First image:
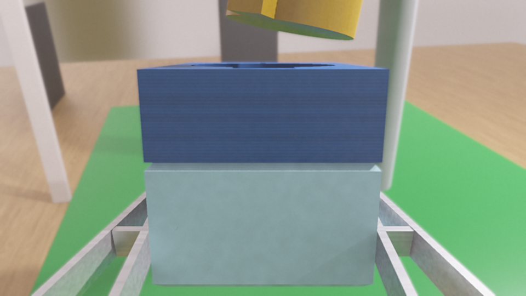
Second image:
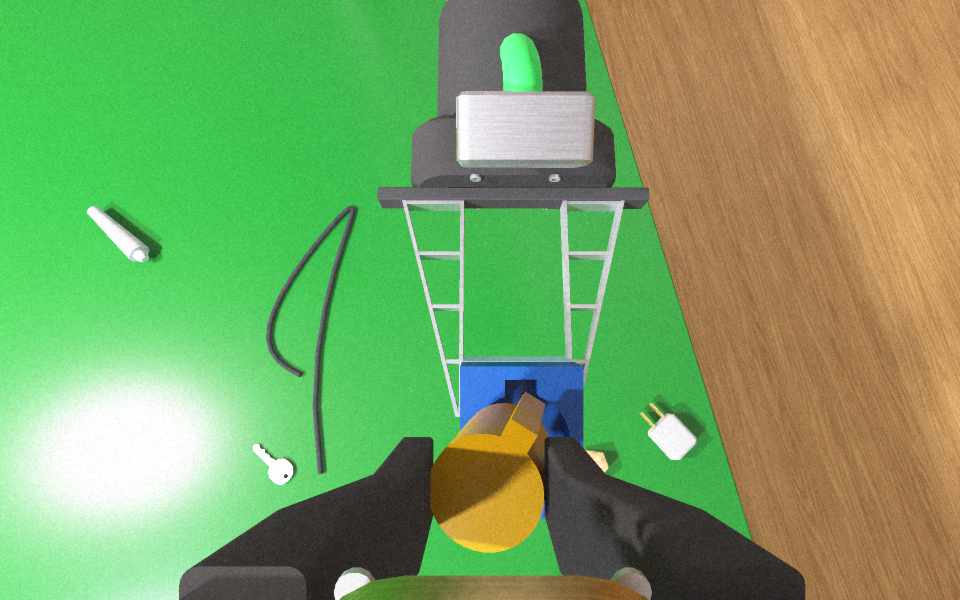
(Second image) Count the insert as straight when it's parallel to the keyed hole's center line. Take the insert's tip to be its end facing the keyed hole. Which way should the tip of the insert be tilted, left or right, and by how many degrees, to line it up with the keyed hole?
Left, 10 degrees
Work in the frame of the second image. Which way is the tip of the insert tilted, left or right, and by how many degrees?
Right, 10 degrees
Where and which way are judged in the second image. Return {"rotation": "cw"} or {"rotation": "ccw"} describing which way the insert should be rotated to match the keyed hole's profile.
{"rotation": "ccw"}
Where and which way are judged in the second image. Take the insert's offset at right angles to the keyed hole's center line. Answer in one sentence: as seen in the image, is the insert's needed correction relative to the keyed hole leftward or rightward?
Its needed correction is rightward.
